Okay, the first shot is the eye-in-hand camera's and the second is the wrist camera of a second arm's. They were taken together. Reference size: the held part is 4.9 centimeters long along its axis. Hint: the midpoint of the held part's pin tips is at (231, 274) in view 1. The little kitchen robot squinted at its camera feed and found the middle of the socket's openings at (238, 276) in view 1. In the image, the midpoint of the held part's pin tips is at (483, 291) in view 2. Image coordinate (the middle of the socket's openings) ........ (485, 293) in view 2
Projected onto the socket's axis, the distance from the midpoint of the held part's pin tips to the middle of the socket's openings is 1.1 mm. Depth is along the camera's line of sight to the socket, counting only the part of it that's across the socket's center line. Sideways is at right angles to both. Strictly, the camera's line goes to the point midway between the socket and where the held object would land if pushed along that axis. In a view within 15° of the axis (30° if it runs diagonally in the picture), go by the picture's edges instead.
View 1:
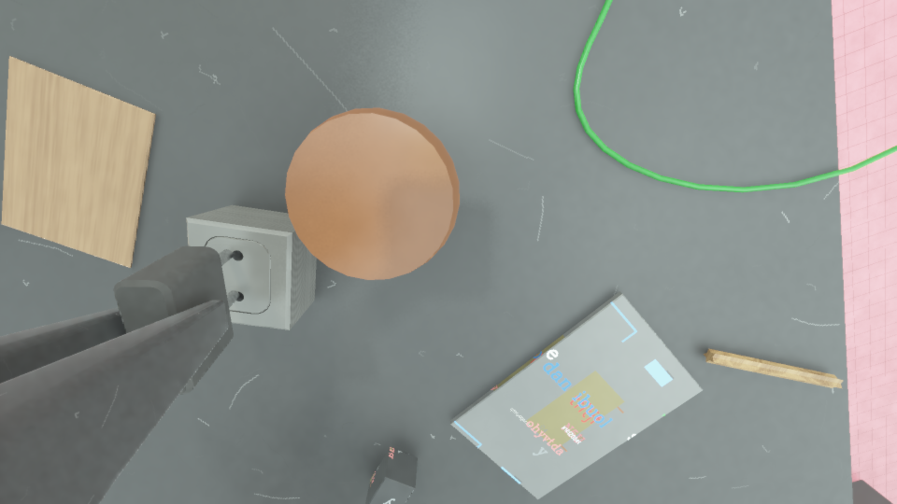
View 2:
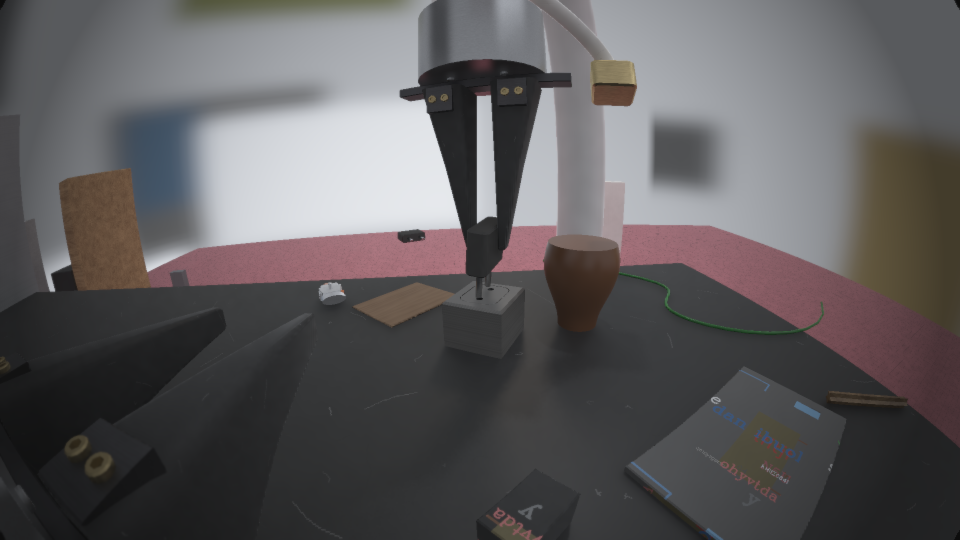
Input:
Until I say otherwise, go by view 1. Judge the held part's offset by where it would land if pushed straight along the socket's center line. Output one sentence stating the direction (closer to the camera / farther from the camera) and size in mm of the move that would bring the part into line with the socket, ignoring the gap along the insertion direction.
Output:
Move it 1.0 mm closer to the camera.
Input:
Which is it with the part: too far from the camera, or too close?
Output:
Too far from the camera, 1.0 mm.
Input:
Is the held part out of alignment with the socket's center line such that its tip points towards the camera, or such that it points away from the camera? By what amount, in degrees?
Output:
Away, 2.9°
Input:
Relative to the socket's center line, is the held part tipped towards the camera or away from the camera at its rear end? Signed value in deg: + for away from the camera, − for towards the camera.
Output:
-2.9
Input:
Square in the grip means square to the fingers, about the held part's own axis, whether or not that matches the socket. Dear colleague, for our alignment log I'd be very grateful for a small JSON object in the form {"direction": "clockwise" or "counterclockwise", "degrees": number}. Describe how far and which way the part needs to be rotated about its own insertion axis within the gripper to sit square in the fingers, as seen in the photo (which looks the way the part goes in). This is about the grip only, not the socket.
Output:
{"direction": "counterclockwise", "degrees": 4.2}
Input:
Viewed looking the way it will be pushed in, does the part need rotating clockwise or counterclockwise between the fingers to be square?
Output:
counterclockwise
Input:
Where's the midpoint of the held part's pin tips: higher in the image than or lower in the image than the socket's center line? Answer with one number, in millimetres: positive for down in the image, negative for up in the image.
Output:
-2.1
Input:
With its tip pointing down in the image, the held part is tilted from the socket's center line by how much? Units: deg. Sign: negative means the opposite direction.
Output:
-6.3
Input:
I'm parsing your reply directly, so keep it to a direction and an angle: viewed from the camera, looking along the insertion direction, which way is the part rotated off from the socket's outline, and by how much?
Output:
counterclockwise 5.0°
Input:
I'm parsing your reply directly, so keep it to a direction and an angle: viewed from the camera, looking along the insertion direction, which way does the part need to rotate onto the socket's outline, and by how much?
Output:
clockwise 5.0°
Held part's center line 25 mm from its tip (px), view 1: (198, 303)
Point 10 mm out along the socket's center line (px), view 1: (223, 285)
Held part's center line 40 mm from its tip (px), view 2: (486, 237)
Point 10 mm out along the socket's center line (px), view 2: (485, 280)
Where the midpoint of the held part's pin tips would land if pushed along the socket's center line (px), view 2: (483, 292)
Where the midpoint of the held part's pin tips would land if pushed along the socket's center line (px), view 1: (232, 273)
